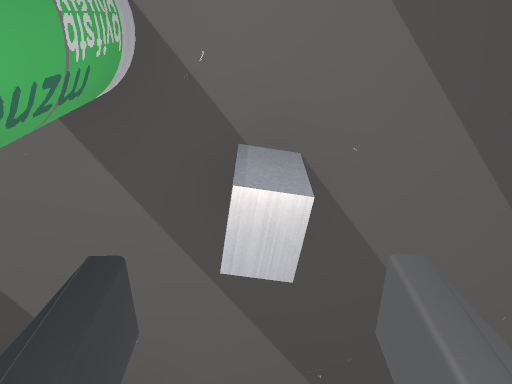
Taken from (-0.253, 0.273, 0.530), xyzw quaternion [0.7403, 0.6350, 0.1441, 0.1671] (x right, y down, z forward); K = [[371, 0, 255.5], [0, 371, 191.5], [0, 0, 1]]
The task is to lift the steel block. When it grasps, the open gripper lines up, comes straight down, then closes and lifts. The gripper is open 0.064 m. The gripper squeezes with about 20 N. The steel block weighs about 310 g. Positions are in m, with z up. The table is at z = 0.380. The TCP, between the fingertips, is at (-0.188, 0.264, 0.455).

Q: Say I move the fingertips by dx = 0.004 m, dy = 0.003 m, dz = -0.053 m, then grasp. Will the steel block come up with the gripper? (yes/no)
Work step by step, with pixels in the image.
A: Open fingertips: (184, 209) and (347, 209)
Their height above the table: 0.022 m
Way in: clear.
The fingers overlap it by 0.021 m from their tips.
Width at the pads: 0.029 m
Once gripped, the pads press on it head-on.
Weight: about 310 g
Center of mass: (263, 208), 0.000 m horizontally from the middle of where it's gripped
The pads can hold that.
Answer: yes
